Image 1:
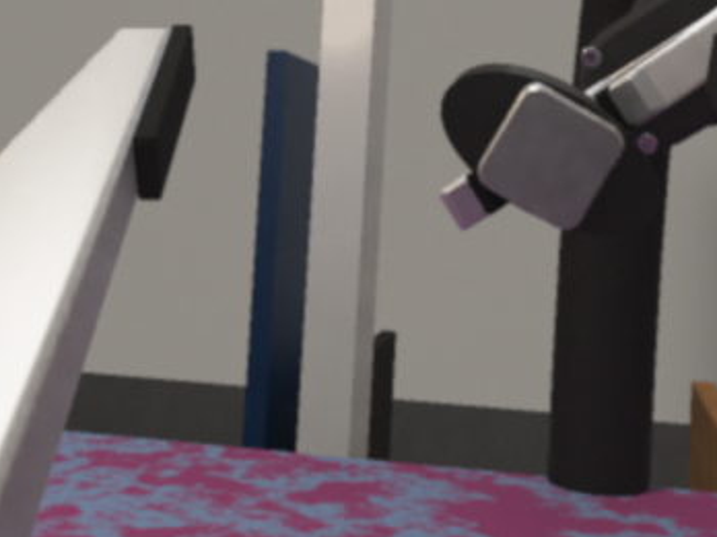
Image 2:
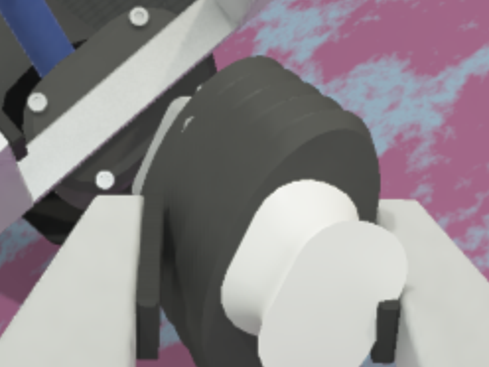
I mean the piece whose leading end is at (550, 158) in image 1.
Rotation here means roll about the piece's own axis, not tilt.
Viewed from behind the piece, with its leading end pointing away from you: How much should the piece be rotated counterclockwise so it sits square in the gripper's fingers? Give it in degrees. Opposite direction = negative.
25
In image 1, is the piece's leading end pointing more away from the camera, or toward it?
Toward
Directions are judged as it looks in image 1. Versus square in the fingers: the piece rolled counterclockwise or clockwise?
Counterclockwise
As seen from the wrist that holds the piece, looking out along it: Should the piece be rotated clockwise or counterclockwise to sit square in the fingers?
Counterclockwise
